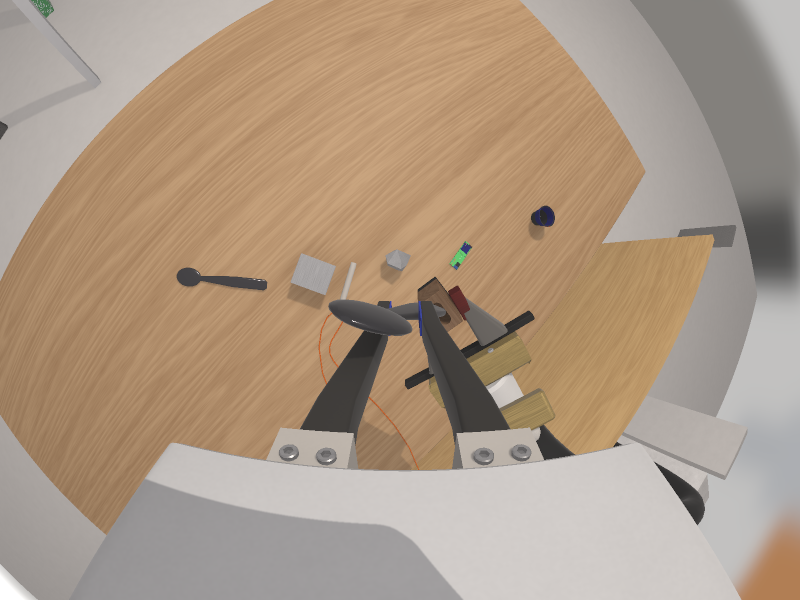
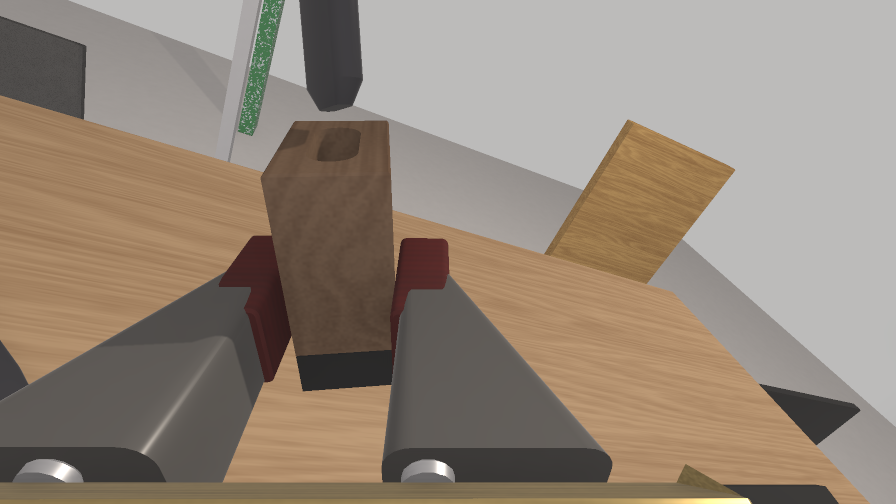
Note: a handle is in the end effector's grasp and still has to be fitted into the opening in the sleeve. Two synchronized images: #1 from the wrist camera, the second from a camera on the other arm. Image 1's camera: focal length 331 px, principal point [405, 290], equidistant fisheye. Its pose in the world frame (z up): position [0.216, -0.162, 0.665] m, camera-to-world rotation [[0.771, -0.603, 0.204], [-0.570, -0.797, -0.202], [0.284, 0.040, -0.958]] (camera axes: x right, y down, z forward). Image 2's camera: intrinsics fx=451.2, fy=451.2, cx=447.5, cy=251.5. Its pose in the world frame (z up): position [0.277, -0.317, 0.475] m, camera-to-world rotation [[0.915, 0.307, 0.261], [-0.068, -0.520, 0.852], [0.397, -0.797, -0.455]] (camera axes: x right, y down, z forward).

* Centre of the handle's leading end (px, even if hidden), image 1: [436, 309]
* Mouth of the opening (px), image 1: [440, 313]
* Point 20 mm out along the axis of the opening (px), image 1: [443, 323]
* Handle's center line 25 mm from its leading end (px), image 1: [429, 310]
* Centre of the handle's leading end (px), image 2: [335, 108]
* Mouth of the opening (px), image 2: [335, 142]
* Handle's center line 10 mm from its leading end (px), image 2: [331, 50]
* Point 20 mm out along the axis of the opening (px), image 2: [322, 15]
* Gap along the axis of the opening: 4.5 mm
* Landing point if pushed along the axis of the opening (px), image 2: [337, 132]
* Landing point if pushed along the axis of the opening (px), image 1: [435, 307]
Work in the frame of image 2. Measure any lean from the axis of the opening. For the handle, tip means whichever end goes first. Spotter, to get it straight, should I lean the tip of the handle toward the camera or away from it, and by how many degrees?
Away from the camera, 22.0°
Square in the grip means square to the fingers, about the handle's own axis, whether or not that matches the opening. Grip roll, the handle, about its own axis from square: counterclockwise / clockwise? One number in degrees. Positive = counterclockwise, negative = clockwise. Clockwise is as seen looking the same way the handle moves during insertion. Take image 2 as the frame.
-22.0
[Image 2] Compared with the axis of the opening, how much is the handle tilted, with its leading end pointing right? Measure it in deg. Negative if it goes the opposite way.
-1.4
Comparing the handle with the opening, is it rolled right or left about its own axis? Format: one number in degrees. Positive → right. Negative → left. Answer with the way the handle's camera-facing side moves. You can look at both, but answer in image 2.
32.6
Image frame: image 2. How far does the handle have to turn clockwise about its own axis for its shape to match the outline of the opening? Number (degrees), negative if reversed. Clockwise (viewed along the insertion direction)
32.6
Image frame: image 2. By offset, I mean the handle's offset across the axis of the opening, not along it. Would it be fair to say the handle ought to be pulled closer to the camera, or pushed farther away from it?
pulled
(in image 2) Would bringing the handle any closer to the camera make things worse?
No
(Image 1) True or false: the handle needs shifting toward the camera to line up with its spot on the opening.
False
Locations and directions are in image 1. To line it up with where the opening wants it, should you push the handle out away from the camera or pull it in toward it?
Push out
